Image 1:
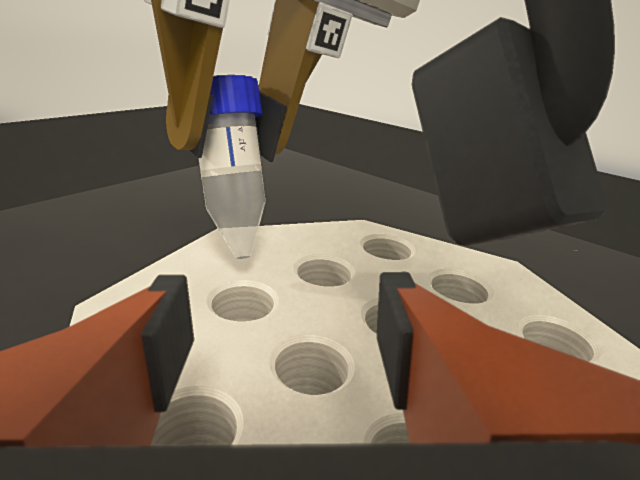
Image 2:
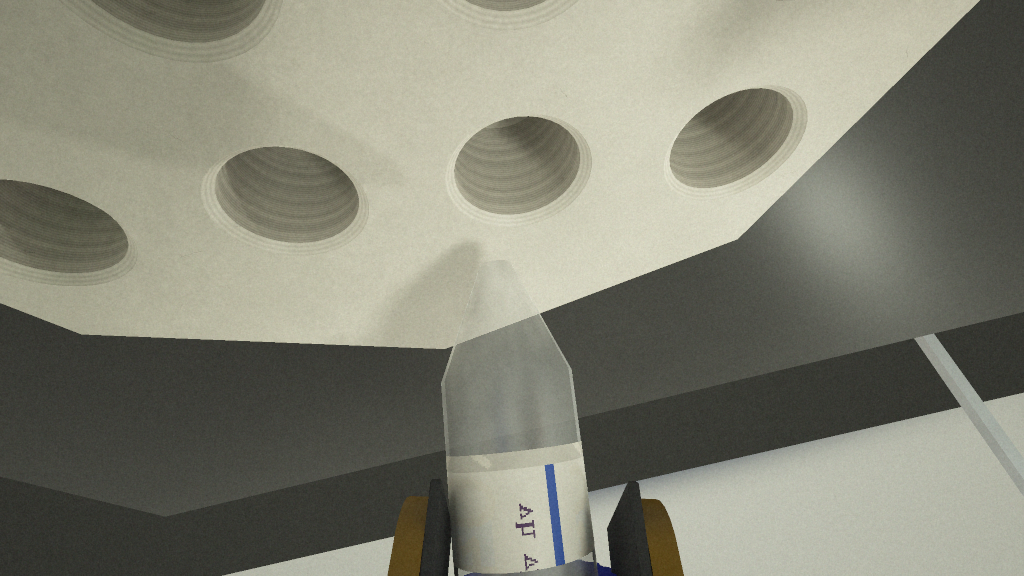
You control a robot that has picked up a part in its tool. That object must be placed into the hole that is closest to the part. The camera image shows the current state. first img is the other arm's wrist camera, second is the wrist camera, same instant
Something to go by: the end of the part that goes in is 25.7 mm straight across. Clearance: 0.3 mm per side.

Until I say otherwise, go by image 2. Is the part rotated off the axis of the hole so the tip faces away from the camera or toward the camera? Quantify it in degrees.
21° toward

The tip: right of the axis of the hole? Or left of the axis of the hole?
Left

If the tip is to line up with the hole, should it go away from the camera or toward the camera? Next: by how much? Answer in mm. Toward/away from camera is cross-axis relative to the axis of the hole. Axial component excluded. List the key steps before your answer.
Image 2: tip at (495, 264), hole at (519, 176)
Image 1: tip at (243, 257), hole at (243, 299)
Let g be the gap along the axis, d the offset away from image 2's camera, and s the offset to the right in image 2
s ≈ -8.5 mm
In image 2 it looks 16.2 mm out along the axis: 0.69 g + 0.72 d + 0.04 s = 16.2
In image 1 it looks 0.0 mm across the axis (right is positive): -0.62 d - 0.79 s = 0.0
Solving: g = 12.7 mm, d = 10.8 mm
Final answer: 10.8 mm toward

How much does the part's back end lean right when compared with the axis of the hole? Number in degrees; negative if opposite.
-5
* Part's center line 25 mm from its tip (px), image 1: (235, 200)
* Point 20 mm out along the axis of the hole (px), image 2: (537, 251)
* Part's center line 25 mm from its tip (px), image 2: (507, 386)
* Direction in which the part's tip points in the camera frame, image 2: [-0.11, -0.96, 0.25]
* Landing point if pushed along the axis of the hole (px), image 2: (487, 220)
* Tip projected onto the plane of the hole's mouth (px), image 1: (243, 281)

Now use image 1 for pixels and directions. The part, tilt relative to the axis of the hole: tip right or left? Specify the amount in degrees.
8° right
